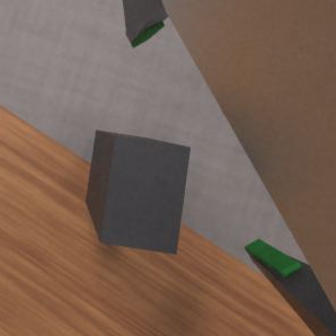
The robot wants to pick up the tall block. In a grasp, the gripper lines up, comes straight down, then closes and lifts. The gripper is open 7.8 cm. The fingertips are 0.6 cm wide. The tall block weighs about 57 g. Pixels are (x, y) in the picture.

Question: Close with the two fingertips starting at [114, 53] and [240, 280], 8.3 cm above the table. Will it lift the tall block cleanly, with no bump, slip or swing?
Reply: No
